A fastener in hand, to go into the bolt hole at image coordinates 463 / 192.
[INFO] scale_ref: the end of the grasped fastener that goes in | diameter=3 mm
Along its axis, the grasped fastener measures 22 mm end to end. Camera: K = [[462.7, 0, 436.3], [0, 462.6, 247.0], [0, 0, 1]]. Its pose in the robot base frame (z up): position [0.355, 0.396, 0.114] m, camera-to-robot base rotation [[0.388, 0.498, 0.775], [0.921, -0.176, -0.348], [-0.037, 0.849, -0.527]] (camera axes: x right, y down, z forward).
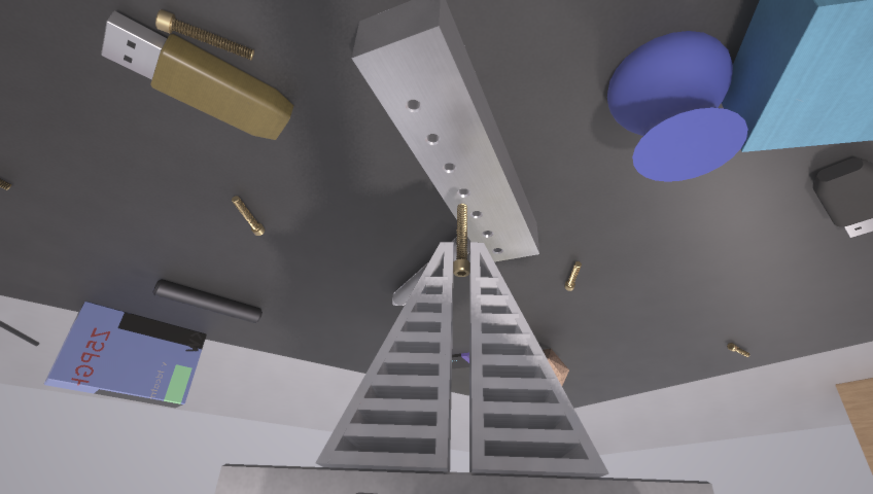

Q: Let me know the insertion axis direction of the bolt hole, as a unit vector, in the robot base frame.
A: [0.00, 0.00, -1.00]

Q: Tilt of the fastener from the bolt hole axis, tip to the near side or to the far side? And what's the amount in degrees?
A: 0 deg

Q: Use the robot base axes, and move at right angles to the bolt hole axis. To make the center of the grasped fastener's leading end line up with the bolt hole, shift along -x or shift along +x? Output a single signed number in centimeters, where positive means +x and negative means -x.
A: 0.74

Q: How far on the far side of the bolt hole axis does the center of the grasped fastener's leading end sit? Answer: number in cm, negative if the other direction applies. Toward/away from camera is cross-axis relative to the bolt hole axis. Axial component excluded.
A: -0.77

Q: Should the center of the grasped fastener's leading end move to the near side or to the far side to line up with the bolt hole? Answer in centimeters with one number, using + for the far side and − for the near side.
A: 0.77

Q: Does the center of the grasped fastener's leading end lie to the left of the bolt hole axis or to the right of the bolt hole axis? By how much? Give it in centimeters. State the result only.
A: 0.05 cm left

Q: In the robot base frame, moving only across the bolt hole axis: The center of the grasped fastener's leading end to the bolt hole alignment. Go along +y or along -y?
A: -y

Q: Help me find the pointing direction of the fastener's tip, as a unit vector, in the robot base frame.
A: [0.00, 0.00, -1.00]
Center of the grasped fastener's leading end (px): (462, 206)
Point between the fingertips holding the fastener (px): (461, 252)
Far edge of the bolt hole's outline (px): (463, 196)
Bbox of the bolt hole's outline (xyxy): [458, 189, 469, 196]
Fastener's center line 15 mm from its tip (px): (461, 250)
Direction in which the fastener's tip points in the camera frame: [0.04, -0.85, 0.53]
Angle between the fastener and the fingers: 0 deg
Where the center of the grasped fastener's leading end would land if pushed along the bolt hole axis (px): (462, 176)
